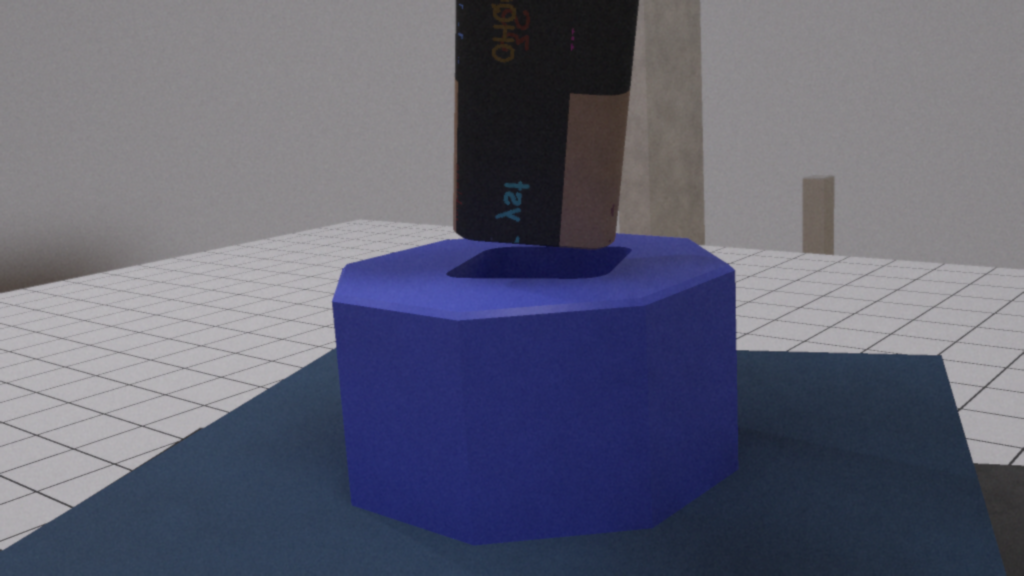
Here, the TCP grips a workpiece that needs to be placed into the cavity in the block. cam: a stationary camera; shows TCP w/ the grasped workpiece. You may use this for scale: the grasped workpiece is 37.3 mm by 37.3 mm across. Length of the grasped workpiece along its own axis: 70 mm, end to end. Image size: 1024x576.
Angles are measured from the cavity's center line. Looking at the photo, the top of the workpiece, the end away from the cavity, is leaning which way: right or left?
right
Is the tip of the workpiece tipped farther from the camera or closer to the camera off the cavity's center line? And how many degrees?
Farther, 18°
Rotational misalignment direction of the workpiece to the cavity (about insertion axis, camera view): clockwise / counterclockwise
counterclockwise
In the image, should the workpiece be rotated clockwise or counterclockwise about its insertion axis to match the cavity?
clockwise
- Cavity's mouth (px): (541, 261)
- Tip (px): (537, 210)
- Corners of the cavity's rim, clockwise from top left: (437, 278), (490, 246), (636, 246), (603, 279)
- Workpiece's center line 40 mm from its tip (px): (546, 47)
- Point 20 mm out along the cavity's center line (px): (537, 178)
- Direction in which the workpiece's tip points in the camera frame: [-0.04, 0.86, 0.51]
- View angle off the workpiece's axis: 64°
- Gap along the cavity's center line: 12 mm
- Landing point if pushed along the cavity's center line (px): (539, 261)
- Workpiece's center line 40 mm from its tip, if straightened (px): (527, 38)
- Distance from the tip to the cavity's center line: 0 mm
